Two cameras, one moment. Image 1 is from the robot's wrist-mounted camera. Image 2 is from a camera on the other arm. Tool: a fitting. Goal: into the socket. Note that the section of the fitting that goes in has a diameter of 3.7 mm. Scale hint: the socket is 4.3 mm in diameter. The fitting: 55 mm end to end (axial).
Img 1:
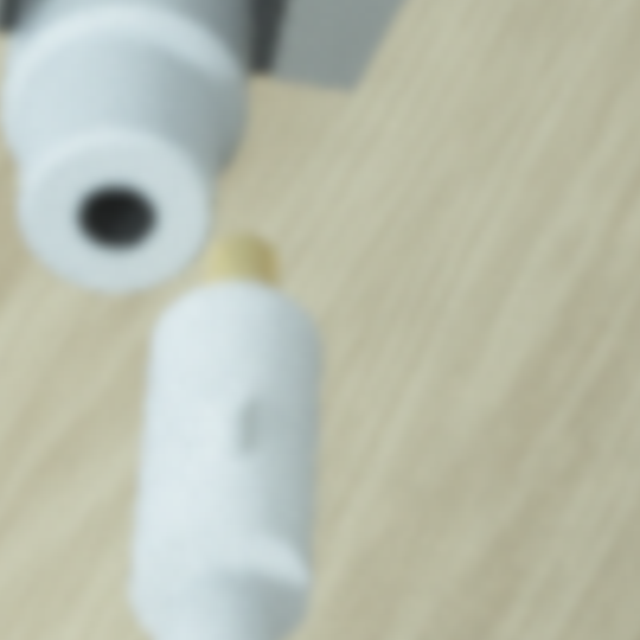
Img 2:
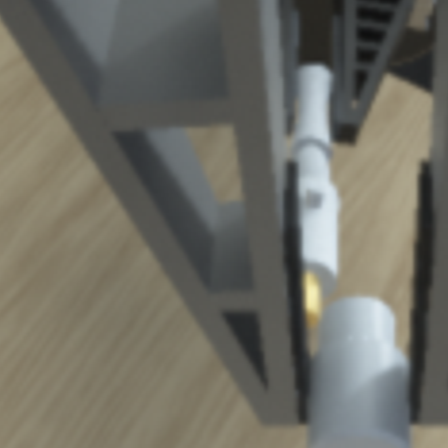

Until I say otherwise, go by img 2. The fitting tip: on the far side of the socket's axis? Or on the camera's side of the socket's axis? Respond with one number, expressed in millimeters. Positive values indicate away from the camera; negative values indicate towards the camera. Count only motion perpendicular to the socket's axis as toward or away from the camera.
0.8

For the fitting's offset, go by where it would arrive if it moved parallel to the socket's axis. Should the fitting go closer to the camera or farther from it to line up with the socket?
Closer

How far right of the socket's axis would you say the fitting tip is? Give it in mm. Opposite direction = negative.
-6.8

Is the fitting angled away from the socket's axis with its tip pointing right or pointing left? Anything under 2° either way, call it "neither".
neither

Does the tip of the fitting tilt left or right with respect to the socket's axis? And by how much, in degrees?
left, 1°

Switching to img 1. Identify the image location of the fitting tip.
[243, 261]

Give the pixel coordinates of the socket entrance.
[116, 217]

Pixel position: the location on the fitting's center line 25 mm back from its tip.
[221, 595]

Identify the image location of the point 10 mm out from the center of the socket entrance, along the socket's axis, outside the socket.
[106, 342]

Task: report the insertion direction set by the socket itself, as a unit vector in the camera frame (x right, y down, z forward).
[0.09, -0.78, 0.61]

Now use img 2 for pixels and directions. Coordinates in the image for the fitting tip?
[305, 319]

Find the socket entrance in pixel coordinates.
[356, 320]

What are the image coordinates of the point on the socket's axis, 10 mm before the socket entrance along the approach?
[355, 267]

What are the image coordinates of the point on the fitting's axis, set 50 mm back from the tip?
[312, 98]

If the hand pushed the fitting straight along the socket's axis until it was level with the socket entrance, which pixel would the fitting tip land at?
[305, 324]

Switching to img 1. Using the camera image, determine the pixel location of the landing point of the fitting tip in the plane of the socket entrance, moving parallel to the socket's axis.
[244, 248]
